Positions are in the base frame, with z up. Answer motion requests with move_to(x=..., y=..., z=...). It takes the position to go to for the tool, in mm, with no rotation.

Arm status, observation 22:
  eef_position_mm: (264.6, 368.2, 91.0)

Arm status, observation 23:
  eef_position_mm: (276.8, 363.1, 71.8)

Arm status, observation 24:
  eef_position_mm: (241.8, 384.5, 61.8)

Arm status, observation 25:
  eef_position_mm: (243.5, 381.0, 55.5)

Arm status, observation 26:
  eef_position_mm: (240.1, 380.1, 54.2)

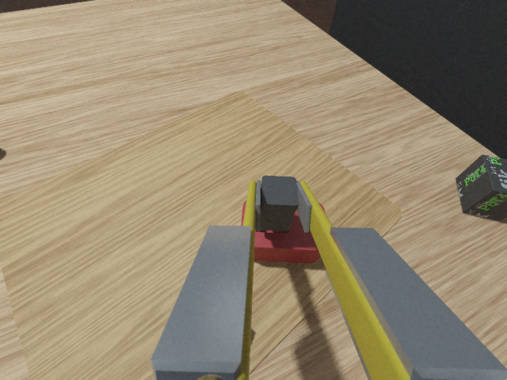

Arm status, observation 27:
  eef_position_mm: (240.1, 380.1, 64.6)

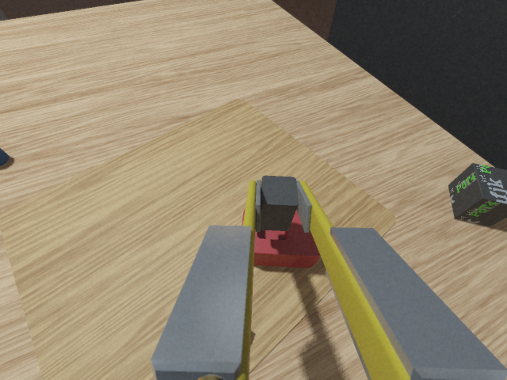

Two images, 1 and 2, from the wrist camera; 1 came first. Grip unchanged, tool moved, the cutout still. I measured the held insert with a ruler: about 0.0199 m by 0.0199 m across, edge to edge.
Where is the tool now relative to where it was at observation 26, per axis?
(0.0, 0.0, 10.4)
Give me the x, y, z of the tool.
(240.1, 380.1, 64.6)
